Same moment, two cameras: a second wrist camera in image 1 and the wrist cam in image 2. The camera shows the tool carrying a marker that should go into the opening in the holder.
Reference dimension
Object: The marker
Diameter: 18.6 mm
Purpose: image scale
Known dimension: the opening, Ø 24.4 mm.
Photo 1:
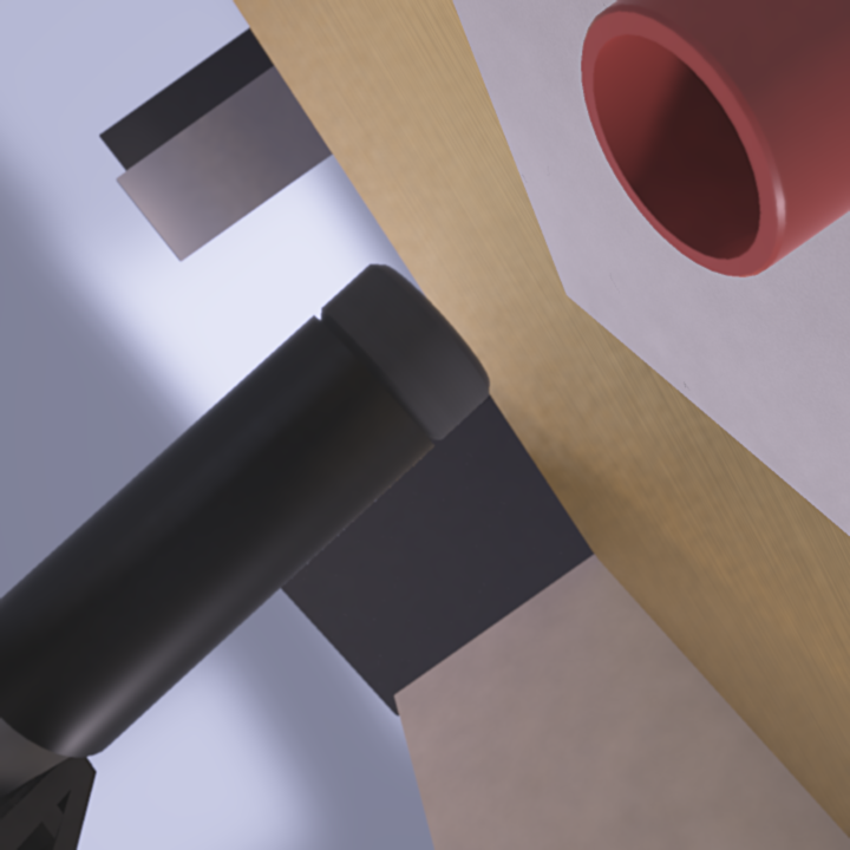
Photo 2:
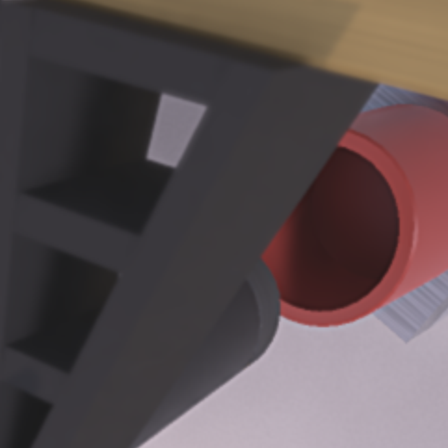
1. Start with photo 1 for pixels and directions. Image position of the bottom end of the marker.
[435, 325]
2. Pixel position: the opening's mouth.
[669, 154]
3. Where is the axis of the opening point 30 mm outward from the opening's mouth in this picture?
[420, 331]
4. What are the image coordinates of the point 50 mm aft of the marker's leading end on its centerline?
[80, 650]
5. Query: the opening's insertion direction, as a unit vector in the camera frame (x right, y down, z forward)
[0.82, -0.58, -0.01]
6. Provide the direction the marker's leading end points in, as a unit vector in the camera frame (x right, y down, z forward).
[0.74, -0.68, 0.04]
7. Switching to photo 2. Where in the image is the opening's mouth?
[318, 230]
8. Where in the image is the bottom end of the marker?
[215, 305]
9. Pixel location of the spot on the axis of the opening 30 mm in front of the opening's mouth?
[218, 270]
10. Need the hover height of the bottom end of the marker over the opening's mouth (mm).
28.0 mm
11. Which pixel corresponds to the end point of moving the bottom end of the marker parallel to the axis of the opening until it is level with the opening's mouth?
[307, 264]
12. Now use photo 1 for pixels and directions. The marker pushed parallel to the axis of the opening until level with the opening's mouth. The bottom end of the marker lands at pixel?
[652, 172]
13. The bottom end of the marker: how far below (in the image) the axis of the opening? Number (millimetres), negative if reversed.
0.4
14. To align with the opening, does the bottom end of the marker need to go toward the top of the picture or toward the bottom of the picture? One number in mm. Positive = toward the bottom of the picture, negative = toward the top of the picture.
-0.4
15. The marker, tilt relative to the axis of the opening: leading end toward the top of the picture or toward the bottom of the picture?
Up
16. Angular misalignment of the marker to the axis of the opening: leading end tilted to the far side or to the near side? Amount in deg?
Far side, 3 degrees
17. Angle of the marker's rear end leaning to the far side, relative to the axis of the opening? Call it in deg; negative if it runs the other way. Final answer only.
-3
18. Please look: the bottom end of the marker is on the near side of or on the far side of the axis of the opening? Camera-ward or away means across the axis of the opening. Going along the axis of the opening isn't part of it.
Far side
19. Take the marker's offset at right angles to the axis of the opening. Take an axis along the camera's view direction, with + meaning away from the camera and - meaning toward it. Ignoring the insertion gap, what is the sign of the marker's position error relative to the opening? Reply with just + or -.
+
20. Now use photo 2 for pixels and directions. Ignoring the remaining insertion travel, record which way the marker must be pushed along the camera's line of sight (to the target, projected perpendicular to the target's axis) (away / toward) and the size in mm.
Toward, 3.4 mm
